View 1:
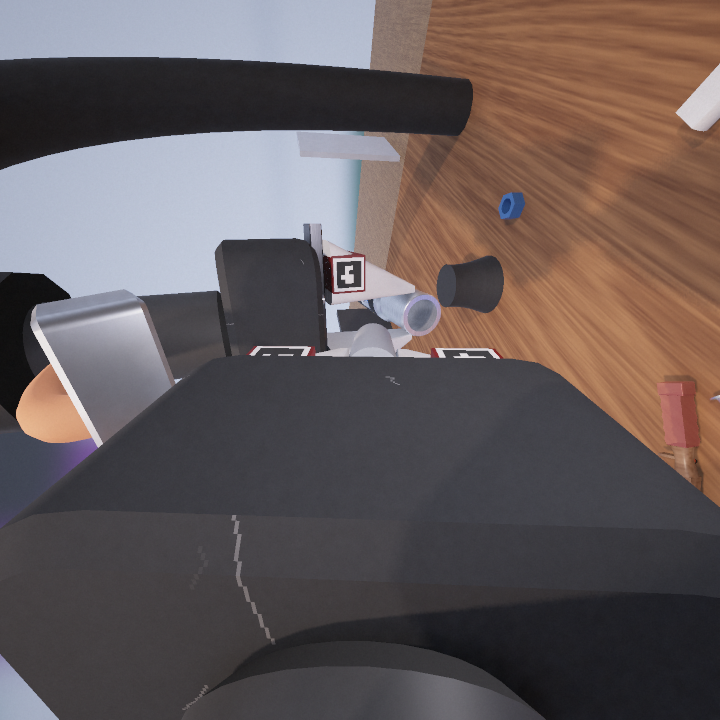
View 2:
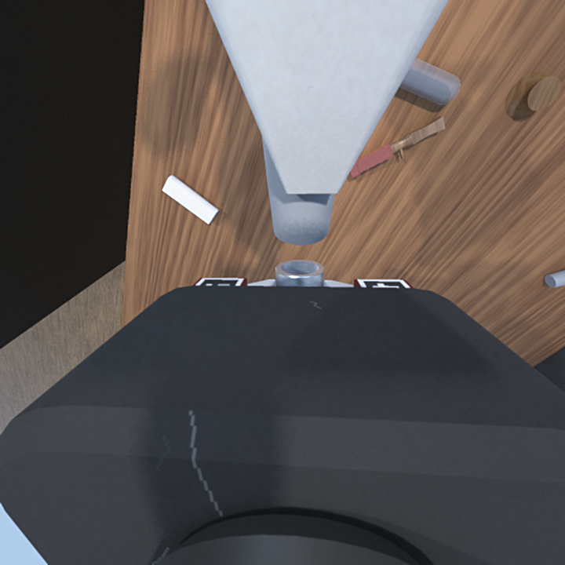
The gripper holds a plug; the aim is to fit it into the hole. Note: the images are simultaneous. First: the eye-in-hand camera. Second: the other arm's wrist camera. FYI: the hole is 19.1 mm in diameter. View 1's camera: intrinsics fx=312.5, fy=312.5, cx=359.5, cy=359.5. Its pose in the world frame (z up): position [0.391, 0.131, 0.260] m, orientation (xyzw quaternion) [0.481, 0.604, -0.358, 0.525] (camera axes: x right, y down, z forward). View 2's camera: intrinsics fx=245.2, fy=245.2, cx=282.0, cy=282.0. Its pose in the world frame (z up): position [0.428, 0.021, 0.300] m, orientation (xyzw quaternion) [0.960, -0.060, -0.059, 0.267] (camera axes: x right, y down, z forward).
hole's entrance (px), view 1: [422, 315]
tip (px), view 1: [372, 340]
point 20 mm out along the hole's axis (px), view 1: [441, 325]
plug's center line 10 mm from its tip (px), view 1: [372, 349]
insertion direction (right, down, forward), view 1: [-0.32, -0.38, 0.87]
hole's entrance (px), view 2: [299, 267]
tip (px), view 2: [300, 228]
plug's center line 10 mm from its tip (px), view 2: [301, 198]
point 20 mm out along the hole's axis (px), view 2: [300, 228]
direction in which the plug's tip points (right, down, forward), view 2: [0.04, 0.70, 0.71]
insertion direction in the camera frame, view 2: [0.02, 0.91, 0.42]
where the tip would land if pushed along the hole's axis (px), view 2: [300, 309]
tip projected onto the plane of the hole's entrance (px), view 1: [353, 323]
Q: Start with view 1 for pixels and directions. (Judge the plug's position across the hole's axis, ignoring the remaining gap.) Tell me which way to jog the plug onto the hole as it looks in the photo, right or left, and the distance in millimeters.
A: Right, 41.4 millimeters
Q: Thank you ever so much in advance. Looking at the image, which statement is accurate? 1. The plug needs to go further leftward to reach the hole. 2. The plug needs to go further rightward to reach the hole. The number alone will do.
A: 2
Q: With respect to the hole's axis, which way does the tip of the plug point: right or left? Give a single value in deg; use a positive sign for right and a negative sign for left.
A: +21
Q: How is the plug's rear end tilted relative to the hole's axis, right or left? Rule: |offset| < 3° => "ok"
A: left
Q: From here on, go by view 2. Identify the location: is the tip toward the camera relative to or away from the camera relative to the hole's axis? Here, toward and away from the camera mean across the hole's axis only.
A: toward
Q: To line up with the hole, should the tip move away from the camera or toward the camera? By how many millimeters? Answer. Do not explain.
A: 41.4 mm away
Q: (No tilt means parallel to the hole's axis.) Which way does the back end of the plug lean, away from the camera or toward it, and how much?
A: Toward the camera, 21 degrees.
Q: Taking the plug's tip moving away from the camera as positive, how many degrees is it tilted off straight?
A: 21°
